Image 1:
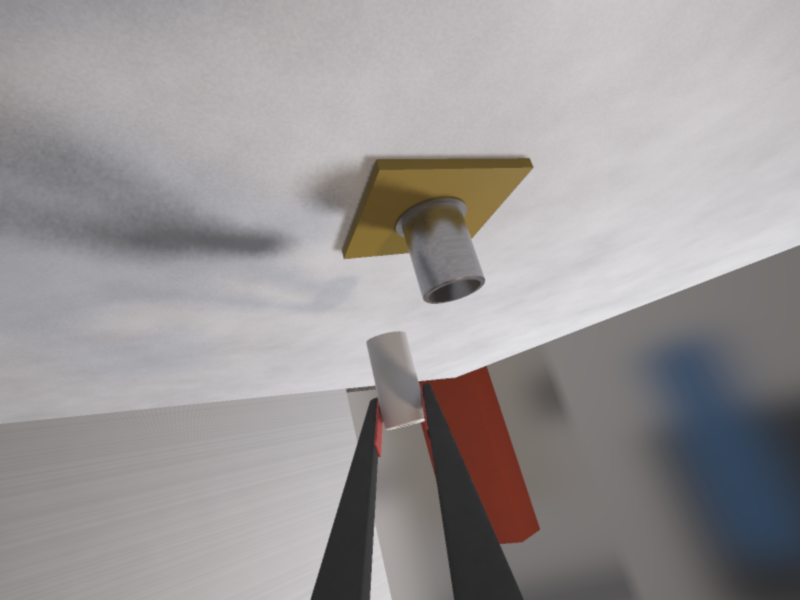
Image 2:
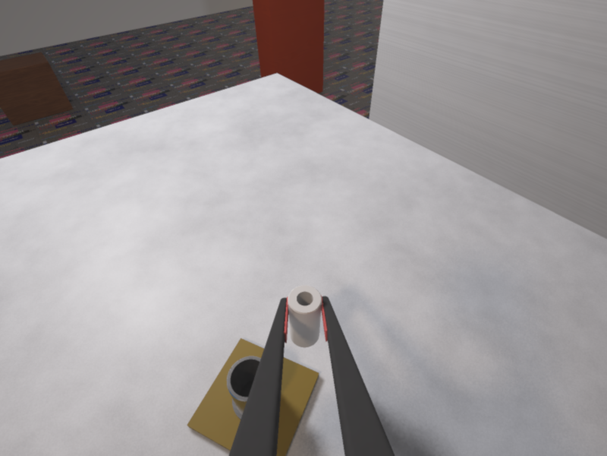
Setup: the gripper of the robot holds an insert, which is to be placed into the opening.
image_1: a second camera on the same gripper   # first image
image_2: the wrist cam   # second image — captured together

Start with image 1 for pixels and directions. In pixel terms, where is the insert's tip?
[386, 338]
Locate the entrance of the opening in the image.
[454, 291]
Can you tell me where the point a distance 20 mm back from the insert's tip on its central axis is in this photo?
[398, 392]
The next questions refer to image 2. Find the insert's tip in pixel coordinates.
[304, 333]
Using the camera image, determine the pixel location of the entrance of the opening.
[248, 377]
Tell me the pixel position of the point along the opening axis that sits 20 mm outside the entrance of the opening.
[242, 359]
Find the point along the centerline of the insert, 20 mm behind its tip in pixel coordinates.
[304, 312]
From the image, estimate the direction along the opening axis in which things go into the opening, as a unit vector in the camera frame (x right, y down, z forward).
[0.02, 0.71, 0.71]
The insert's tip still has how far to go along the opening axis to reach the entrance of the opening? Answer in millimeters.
4 mm
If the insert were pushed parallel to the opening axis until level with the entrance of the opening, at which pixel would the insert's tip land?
[304, 336]
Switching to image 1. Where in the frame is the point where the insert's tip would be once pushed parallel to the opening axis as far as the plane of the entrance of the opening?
[383, 328]
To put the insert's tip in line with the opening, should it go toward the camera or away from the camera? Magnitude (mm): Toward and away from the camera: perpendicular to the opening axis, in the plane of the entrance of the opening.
toward, 20 mm
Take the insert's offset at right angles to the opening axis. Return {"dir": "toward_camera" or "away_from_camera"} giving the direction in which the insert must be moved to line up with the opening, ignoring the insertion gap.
{"dir": "toward_camera"}
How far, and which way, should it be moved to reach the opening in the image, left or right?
27 mm right
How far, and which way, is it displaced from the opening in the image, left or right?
27 mm left
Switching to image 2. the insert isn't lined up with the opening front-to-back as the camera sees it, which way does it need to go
forward, toward the camera
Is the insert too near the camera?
No
